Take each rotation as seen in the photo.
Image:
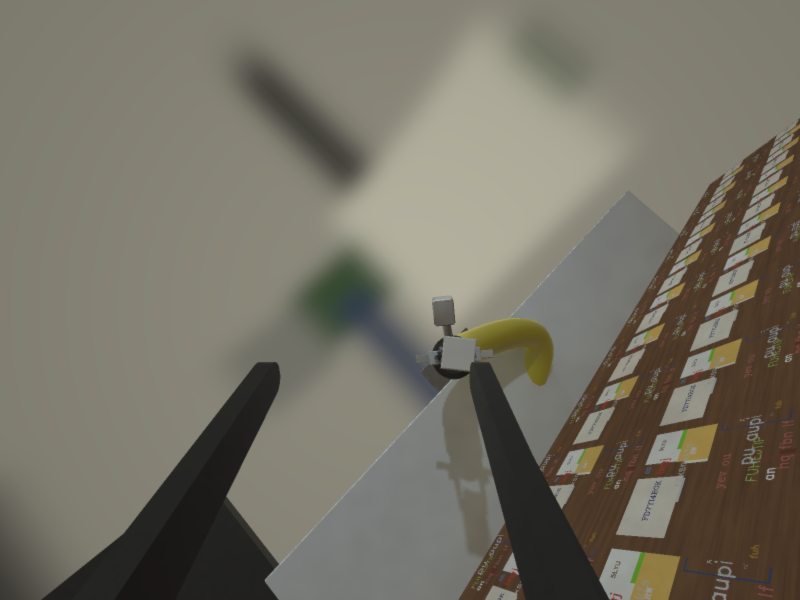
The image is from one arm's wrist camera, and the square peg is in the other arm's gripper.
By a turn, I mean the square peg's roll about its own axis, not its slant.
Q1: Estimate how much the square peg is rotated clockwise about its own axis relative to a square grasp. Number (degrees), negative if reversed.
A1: +11
